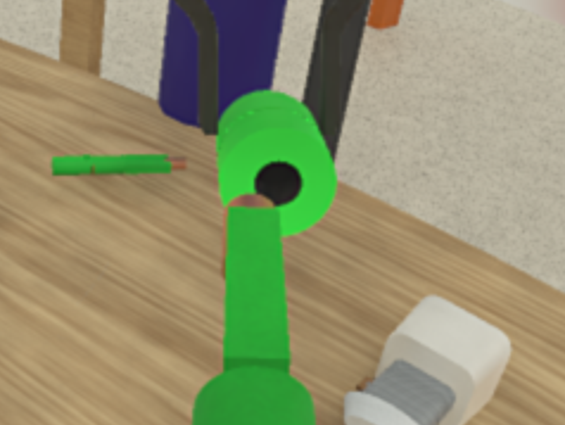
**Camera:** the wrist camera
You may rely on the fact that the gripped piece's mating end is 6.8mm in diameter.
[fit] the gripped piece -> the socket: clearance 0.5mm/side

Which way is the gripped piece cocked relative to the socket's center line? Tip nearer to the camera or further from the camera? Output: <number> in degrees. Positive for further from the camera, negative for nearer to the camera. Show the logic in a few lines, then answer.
If it were straight, the gripped piece would be seen about 24° from end-on
It's seen about 29° from end-on
Its tail end leans 29 - 24 = 5° further from the camera, so its tip points nearer to the camera
Final answer: -5
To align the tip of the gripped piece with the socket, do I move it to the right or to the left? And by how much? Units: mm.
right, 4.8 mm
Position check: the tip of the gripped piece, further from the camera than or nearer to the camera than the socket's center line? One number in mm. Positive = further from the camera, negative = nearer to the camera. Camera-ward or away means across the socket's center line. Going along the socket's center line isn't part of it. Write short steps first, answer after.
Tip at (250, 215), socket at (278, 183)
Gap along the axis ≈ 25.9 mm
Pushed straight in, it lands at (240, 150)
Its miss has a component of 40.1 px nearer to the camera
Scale that way ≈ 5.92 px/mm
Offset = 40.1 / 5.92 = 6.8 mm
Final answer: -6.8
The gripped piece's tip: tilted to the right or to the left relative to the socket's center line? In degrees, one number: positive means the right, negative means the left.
4
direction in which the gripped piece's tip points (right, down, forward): [0.00, -0.64, 0.77]
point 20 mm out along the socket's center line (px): (291, 236)
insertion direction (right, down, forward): [-0.05, -0.57, 0.82]
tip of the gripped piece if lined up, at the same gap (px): (296, 254)
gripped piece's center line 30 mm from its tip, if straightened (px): (269, 340)
